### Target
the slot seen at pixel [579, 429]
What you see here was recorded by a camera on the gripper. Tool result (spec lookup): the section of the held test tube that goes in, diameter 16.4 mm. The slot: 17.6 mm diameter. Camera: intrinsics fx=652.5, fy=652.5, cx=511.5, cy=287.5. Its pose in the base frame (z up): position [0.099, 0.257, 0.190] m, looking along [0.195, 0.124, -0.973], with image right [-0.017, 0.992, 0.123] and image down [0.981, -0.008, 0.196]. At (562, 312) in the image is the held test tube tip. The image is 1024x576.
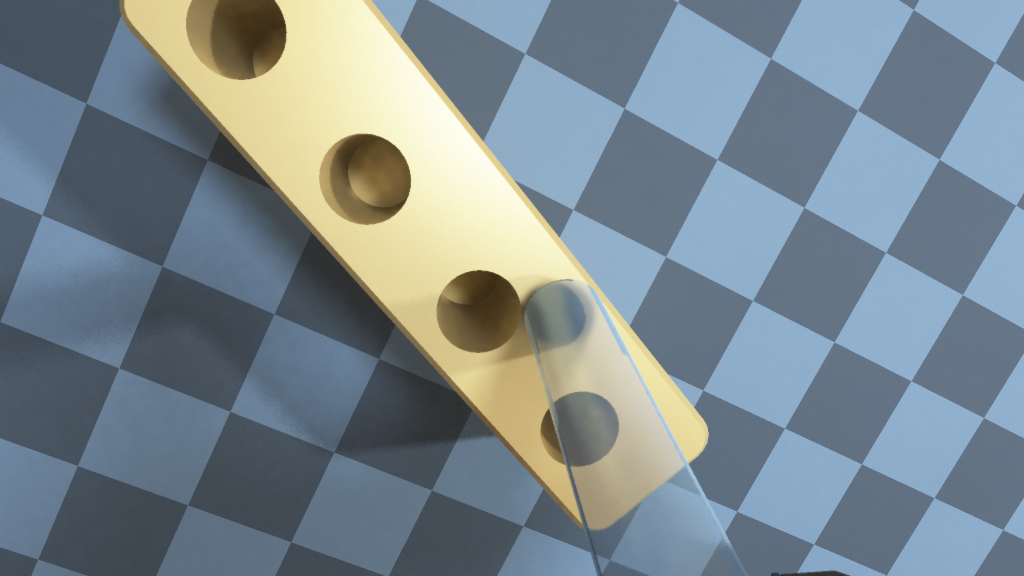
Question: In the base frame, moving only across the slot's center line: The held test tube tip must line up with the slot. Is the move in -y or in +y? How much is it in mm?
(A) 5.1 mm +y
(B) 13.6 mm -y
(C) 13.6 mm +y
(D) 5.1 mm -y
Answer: A
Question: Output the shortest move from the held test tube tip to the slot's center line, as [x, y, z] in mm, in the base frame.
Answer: [26.8, 5.1, 0.0]
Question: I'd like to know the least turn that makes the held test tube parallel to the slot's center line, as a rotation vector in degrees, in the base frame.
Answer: [1, -15, 0]
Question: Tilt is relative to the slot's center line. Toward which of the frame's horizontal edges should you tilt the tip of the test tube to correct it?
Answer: Toward the bottom edge
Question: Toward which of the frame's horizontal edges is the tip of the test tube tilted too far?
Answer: Toward the top edge
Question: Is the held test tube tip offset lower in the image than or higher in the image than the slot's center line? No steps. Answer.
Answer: Higher
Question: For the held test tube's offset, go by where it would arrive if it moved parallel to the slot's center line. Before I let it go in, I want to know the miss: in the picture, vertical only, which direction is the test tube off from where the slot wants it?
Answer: Up
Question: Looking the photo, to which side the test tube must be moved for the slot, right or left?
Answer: Right
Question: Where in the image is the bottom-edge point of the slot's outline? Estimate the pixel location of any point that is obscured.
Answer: (579, 466)
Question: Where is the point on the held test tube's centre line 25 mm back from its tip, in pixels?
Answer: (590, 381)
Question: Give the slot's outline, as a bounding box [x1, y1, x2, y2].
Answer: [540, 391, 618, 466]
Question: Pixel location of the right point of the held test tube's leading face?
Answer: (597, 311)
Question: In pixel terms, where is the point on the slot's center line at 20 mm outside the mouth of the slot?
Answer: (603, 472)
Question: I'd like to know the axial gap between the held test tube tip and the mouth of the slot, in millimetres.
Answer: 2.1 mm
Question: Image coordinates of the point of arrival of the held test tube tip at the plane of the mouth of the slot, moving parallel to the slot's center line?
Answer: (560, 310)
